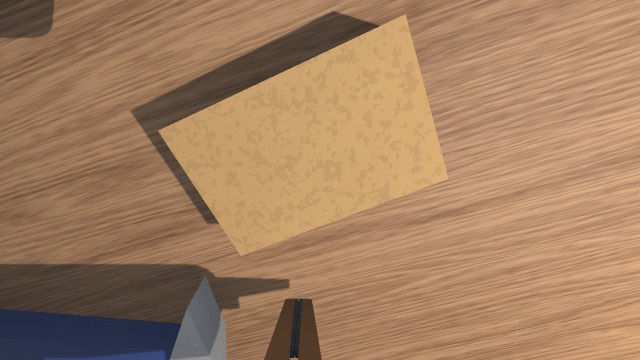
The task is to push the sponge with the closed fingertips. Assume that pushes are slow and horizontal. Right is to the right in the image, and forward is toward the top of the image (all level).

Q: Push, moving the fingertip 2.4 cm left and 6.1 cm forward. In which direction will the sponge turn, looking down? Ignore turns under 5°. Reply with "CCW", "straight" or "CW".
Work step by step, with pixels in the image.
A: The push goes from [298, 301] to [244, 204].
In the image, it goes mostly up.
The center of mass is at [309, 146].
The push's line passes left of the center of mass.
Pushing up, left of the center of mass, turns it clockwise.
Answer: CW
